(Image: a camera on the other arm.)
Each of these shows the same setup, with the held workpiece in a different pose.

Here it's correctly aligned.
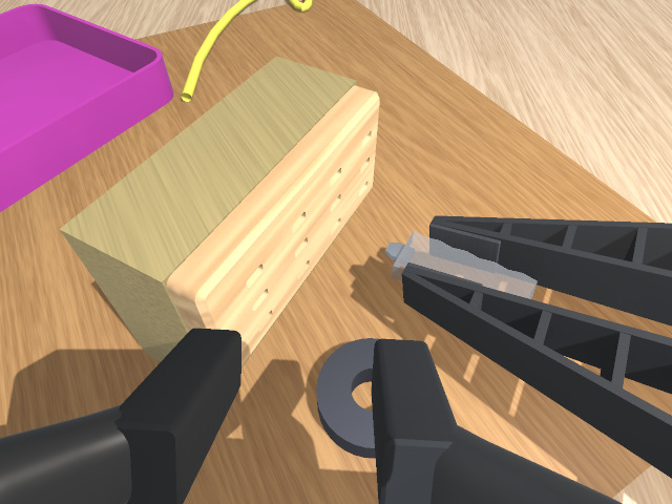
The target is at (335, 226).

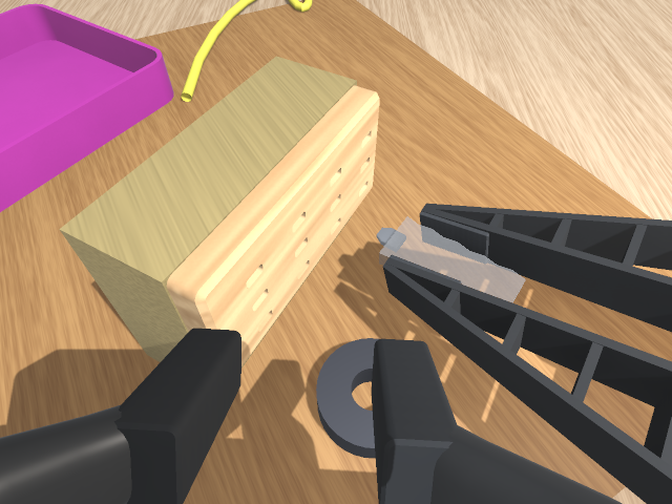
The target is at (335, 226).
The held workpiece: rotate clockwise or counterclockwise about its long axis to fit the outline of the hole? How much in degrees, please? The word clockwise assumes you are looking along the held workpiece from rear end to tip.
9.3° clockwise
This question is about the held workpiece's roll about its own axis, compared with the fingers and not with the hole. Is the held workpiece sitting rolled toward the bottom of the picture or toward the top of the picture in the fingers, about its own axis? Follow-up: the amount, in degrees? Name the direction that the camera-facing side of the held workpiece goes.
2.2° down
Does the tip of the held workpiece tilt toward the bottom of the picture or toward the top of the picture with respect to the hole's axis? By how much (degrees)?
6.2° up
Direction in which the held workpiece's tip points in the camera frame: [-0.81, -0.46, 0.37]
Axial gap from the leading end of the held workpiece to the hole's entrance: 15.4 mm

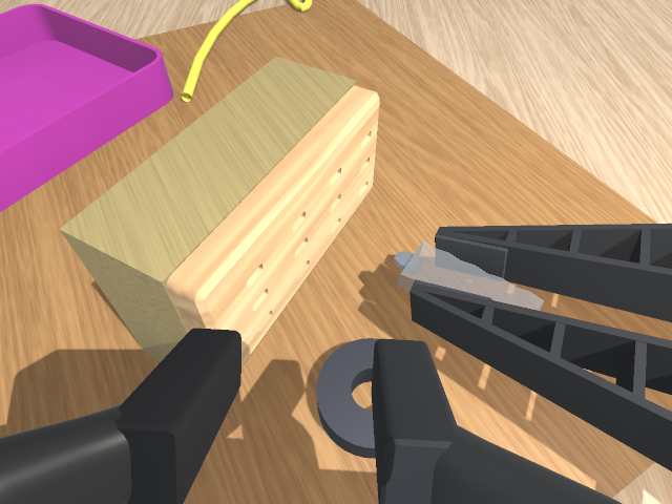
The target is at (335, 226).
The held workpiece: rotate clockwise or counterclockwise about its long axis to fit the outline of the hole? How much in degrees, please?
1.6° counterclockwise
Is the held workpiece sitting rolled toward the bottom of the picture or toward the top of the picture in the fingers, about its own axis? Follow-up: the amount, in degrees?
0.2° down
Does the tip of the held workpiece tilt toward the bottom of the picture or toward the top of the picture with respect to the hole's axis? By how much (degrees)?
4.0° up
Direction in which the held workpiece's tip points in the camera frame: [-0.84, -0.43, 0.31]
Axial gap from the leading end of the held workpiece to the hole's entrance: 23.1 mm

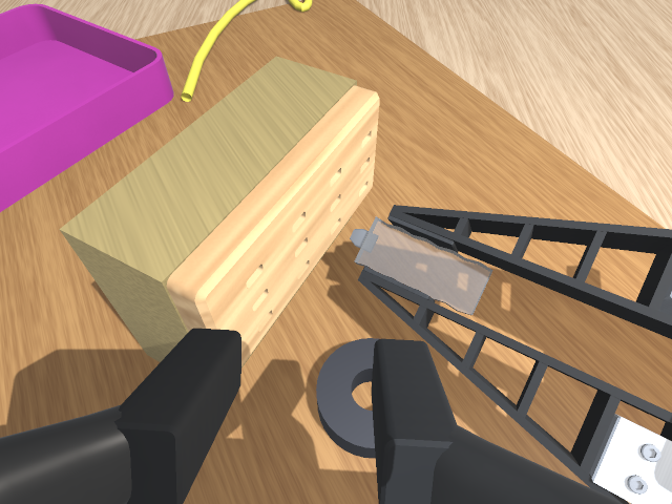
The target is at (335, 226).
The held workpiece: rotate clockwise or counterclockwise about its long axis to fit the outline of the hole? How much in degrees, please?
31.8° clockwise
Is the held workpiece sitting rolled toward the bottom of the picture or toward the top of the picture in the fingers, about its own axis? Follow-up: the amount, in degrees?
0.0°
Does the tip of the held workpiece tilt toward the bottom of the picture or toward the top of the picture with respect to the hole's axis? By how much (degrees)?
1.9° up
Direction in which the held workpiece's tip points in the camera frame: [-0.88, -0.41, 0.23]
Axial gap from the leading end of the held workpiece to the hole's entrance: 6.2 mm

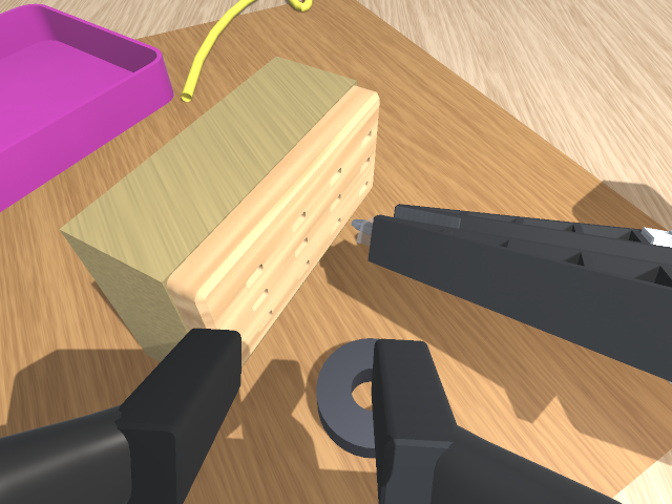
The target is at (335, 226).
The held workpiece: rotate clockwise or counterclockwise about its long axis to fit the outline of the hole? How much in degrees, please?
33.2° counterclockwise
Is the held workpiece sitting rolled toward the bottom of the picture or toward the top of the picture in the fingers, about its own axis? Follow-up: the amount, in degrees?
0.8° up
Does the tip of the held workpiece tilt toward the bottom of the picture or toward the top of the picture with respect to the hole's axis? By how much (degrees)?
0.0°
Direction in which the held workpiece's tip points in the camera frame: [-0.88, -0.37, 0.29]
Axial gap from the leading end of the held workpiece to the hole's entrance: 5.3 mm

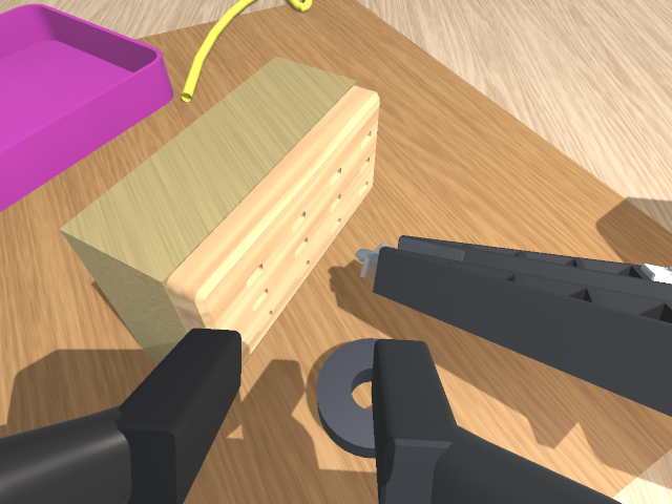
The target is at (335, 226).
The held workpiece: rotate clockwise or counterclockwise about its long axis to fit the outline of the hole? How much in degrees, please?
25.4° counterclockwise
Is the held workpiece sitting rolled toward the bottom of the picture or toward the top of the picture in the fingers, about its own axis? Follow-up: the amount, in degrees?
10.7° down
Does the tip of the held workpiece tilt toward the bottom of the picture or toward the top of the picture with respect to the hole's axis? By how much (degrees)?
0.1° down
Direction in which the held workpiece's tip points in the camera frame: [-0.88, -0.37, 0.29]
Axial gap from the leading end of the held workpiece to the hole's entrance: 10.3 mm

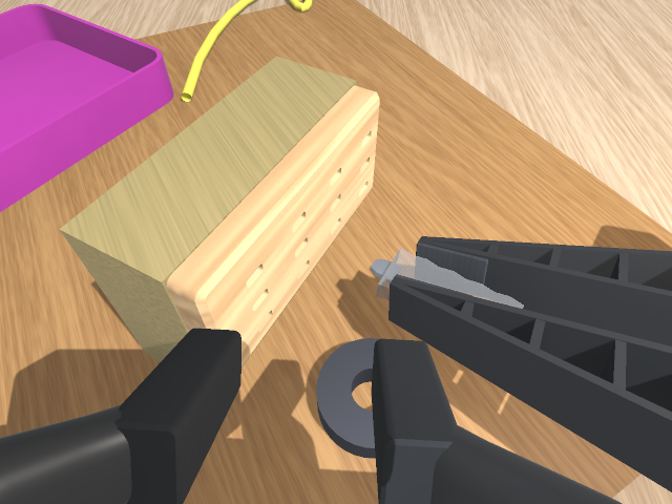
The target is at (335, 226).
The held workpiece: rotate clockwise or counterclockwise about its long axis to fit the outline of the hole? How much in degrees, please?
1.0° counterclockwise
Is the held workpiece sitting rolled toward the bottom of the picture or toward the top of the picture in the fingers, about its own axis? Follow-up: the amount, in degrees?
12.0° down
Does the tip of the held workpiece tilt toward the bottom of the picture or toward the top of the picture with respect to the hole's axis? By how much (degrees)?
2.0° up
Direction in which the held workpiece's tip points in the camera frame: [-0.87, -0.41, 0.26]
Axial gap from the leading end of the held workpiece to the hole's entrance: 18.3 mm

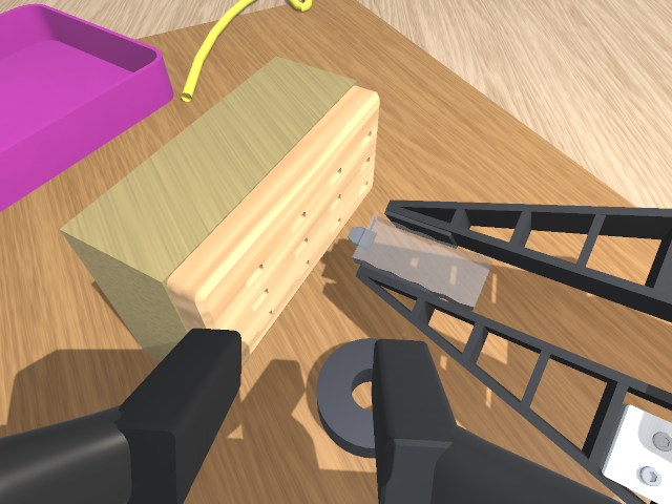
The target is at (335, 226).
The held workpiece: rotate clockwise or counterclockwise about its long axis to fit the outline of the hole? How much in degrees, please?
23.1° clockwise
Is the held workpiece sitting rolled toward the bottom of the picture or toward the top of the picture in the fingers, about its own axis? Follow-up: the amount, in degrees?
6.5° up
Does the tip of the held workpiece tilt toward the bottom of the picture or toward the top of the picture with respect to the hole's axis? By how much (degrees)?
0.2° down
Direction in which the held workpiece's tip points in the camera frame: [-0.88, -0.37, 0.29]
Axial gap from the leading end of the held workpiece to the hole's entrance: 5.5 mm
